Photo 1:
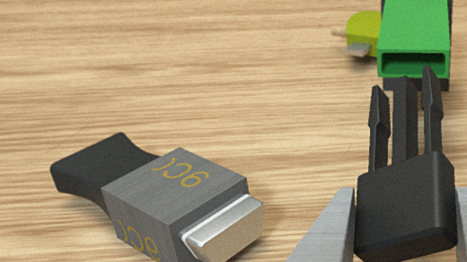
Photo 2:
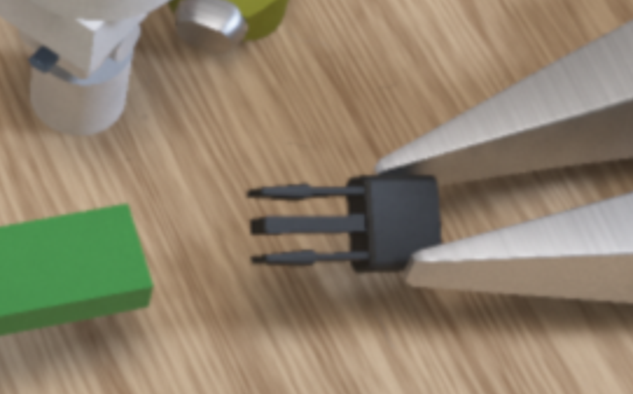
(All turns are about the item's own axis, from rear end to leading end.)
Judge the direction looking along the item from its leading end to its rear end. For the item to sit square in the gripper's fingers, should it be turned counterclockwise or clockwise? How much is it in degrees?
28° counterclockwise
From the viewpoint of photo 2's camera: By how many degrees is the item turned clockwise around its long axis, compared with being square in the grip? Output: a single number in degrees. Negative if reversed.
28
